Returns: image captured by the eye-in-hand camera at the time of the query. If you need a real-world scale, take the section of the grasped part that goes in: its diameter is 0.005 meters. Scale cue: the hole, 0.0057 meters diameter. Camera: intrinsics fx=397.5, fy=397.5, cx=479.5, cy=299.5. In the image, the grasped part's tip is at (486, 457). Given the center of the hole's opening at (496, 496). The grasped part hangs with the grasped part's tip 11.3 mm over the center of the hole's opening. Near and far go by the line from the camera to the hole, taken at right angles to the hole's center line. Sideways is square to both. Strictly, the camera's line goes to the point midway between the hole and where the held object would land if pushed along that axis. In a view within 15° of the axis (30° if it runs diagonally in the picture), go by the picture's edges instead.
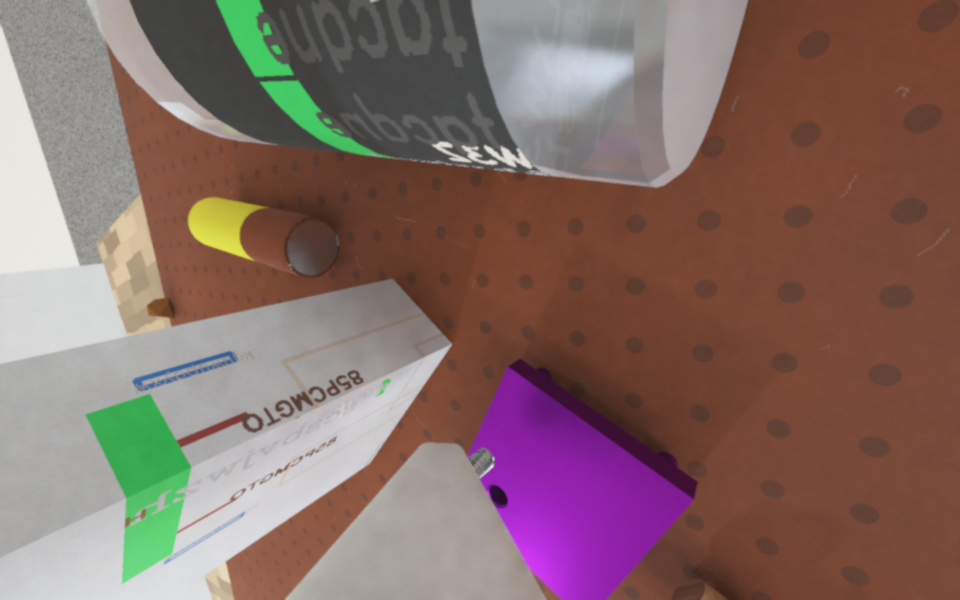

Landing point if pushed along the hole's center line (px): (511, 434)
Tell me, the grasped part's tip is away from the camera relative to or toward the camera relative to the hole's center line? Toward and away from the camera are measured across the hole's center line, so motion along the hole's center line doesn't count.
Toward
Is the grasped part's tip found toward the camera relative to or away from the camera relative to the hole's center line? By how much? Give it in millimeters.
19.0 mm toward
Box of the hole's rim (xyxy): [487, 486, 506, 506]
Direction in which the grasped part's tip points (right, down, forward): [0.61, -0.19, 0.77]
